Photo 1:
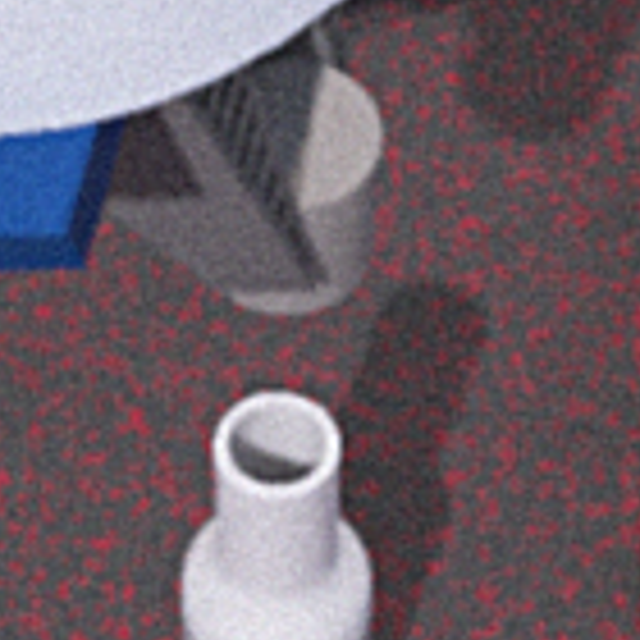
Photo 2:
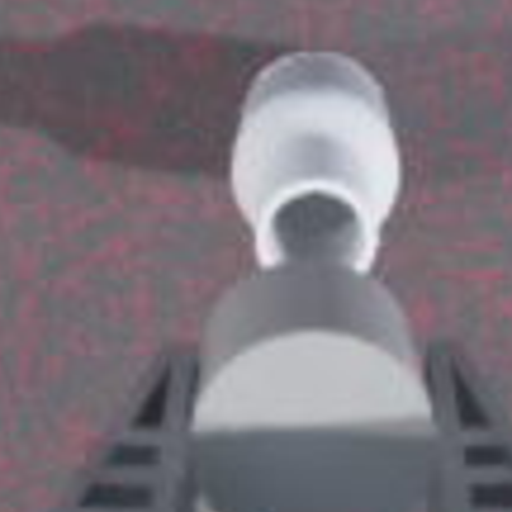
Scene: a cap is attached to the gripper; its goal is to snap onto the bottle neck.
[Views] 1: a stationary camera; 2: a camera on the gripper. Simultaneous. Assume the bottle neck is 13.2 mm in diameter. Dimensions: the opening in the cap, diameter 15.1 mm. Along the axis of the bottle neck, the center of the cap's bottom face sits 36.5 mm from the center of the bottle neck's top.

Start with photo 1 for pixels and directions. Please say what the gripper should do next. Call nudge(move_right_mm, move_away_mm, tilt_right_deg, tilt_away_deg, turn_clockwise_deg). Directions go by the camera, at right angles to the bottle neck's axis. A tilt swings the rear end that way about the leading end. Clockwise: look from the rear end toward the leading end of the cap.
nudge(-0.7, -0.7, -1, 2, 0)
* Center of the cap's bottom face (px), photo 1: [285, 241]
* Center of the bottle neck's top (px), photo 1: [277, 444]
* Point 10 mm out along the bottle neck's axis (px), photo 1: [277, 392]
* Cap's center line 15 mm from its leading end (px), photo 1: [289, 156]
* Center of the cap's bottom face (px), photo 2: [307, 358]
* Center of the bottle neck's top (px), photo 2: [316, 238]
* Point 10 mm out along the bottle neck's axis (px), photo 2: [316, 267]
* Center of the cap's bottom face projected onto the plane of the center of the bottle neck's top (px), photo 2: [308, 233]
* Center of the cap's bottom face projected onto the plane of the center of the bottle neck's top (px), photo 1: [284, 439]
